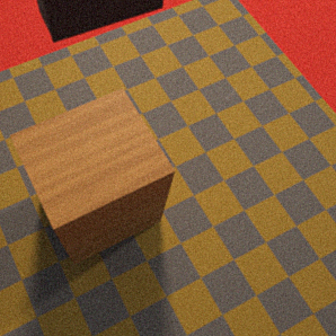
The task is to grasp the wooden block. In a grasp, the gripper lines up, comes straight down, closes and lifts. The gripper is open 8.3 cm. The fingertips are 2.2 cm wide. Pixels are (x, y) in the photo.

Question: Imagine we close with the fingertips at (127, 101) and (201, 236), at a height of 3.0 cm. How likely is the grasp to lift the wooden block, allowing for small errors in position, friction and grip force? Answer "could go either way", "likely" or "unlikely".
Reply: could go either way
